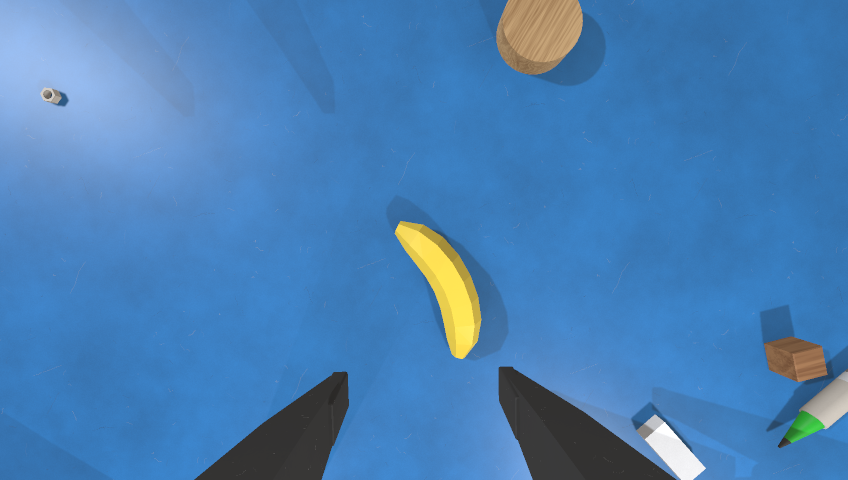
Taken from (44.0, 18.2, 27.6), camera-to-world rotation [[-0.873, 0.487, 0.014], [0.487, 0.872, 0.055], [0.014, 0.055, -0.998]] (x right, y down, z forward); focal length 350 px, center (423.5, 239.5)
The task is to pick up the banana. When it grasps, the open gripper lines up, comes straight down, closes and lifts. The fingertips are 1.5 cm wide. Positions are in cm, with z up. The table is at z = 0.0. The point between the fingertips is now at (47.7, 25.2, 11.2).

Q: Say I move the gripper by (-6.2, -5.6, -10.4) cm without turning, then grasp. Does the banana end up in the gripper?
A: No.

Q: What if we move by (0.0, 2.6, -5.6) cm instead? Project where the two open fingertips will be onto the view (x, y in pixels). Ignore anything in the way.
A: (386, 380) and (498, 377)

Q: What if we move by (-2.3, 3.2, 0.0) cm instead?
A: (423, 421) and (571, 416)

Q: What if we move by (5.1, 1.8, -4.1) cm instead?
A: (303, 422) and (423, 418)

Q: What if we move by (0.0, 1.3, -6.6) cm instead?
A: (378, 357) and (485, 354)

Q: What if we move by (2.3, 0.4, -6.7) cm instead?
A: (341, 362) and (448, 359)

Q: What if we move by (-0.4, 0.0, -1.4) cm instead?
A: (359, 373) and (498, 368)

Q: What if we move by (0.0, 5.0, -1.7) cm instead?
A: (401, 452) and (534, 447)

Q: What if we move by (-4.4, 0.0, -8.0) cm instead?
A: (425, 305) and (526, 301)
